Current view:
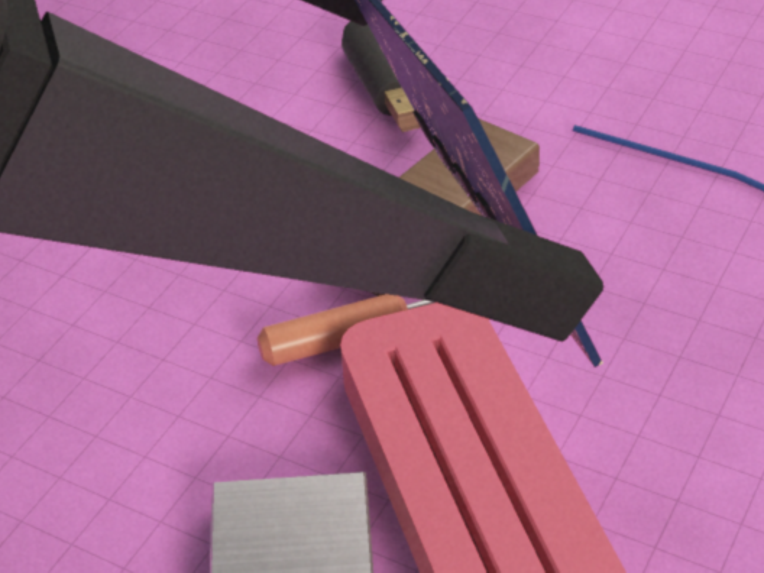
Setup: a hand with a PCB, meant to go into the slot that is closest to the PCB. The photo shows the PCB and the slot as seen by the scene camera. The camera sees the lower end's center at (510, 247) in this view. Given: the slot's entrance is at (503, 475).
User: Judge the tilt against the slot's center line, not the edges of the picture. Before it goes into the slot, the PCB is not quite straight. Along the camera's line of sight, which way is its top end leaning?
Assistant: Away from the camera
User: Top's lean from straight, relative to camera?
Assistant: 5° away from the camera.
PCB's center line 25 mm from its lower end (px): (454, 141)
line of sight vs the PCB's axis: 58°
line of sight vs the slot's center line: 40°
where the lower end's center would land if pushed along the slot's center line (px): (504, 475)
